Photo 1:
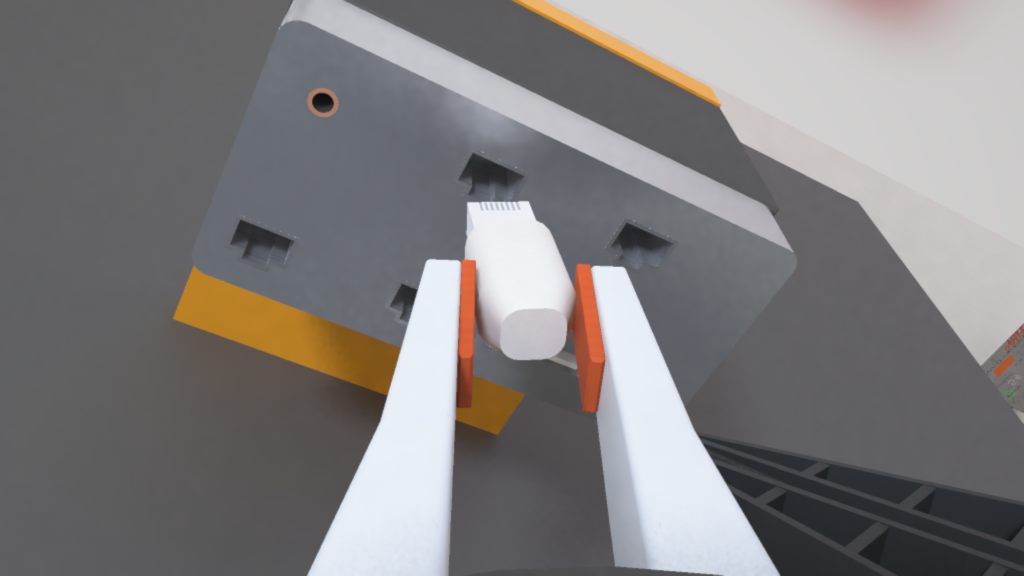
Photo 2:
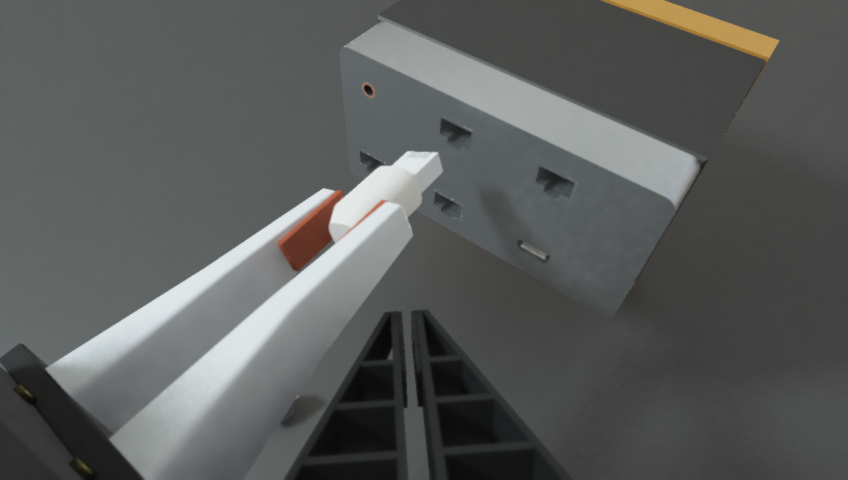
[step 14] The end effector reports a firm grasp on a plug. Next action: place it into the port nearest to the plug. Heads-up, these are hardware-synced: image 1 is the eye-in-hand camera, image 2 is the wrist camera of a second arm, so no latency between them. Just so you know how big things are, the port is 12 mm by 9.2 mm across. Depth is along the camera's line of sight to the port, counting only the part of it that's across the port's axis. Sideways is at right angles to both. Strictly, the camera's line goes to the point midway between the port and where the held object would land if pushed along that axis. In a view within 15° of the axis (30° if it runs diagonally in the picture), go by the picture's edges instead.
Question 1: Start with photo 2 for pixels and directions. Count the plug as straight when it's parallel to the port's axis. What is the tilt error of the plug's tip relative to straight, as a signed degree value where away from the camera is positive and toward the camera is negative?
+7°

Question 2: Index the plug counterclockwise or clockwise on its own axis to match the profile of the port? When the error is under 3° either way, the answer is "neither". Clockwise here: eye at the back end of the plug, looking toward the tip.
Clockwise

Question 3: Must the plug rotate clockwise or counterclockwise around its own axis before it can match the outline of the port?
Clockwise

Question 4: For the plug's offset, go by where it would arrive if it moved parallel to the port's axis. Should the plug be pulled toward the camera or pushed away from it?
pushed

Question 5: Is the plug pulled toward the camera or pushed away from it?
pulled

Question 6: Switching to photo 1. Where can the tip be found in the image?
(497, 217)

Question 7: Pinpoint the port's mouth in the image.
(491, 178)

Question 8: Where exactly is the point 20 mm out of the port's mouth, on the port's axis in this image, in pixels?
(494, 226)

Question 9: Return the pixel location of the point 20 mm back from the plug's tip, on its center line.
(512, 267)

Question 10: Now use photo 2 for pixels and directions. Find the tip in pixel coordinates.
(425, 161)

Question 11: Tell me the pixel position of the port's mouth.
(455, 133)

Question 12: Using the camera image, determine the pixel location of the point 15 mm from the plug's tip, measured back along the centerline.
(399, 186)

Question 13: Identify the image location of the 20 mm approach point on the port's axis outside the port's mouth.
(419, 166)

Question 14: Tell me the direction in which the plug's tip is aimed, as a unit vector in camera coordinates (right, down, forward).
[0.52, -0.58, 0.62]

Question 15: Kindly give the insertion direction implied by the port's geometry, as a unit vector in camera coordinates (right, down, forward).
[0.58, -0.62, 0.52]

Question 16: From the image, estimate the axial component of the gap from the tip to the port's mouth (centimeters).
1.75 cm

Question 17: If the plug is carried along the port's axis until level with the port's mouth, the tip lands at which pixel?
(456, 131)

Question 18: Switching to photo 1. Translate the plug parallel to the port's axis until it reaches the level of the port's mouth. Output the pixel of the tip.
(494, 175)
